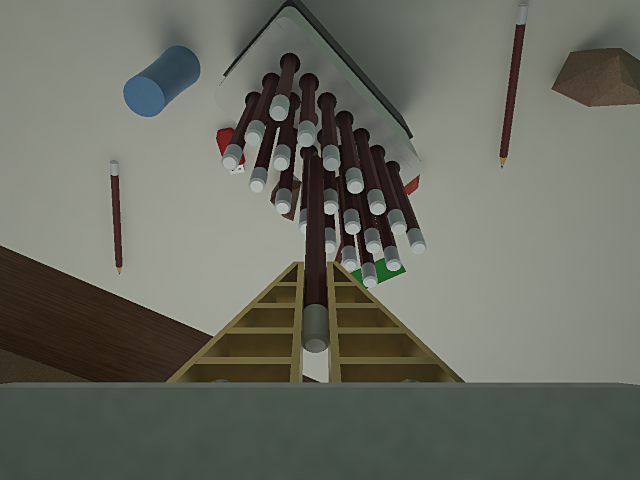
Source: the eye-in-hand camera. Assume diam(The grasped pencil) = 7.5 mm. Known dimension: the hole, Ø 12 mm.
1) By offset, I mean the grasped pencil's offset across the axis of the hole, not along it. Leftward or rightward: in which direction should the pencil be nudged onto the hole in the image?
Leftward
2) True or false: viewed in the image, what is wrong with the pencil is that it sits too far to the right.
True
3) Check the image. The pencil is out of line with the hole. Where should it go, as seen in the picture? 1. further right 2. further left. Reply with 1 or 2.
2
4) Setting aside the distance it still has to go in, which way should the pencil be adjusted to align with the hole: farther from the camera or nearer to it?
Nearer
